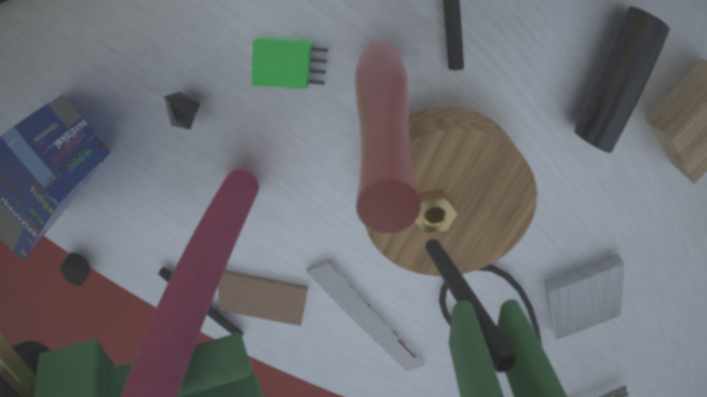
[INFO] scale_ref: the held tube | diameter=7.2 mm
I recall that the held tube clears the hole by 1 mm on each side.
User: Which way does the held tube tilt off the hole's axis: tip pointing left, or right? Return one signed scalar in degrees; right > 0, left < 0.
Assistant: -11

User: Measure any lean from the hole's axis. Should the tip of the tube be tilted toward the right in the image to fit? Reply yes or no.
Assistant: yes

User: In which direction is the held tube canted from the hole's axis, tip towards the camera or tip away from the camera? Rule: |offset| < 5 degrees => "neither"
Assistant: Away

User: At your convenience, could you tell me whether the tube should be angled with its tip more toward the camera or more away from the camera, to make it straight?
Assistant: Toward

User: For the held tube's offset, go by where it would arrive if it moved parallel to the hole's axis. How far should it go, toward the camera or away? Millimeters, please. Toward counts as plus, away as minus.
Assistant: +13.0 mm

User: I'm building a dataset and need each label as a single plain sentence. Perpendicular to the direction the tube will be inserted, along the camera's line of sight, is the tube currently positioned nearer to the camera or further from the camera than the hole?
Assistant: It is positioned further from the camera.

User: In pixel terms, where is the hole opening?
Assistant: [435, 216]

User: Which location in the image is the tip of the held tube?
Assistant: [432, 246]

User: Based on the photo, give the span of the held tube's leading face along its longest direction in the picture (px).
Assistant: 16

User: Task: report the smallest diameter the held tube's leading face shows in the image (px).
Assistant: 14

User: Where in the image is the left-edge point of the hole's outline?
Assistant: [425, 218]

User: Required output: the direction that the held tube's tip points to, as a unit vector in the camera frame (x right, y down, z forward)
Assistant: [-0.14, -0.40, 0.91]

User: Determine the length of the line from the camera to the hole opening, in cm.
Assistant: 16.7 cm

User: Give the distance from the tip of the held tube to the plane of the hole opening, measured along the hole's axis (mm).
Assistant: 4.2

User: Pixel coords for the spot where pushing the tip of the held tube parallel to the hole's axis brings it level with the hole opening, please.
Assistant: [431, 240]
